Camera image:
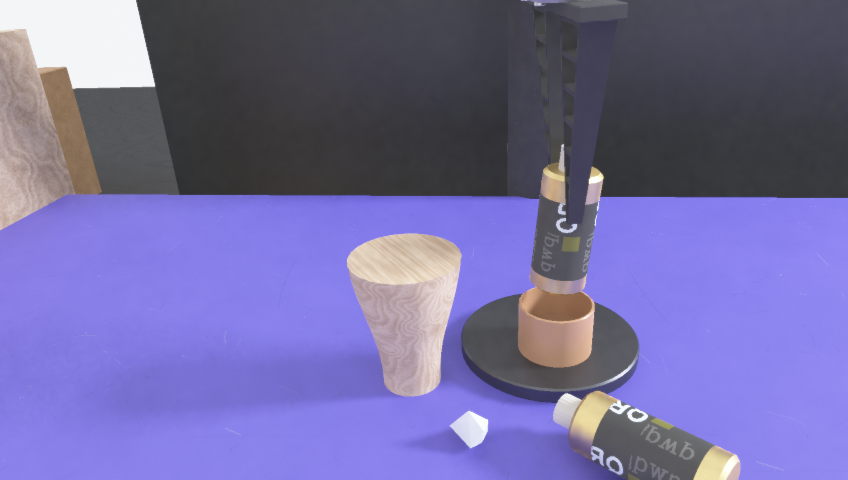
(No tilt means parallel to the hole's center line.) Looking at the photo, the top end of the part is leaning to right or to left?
right
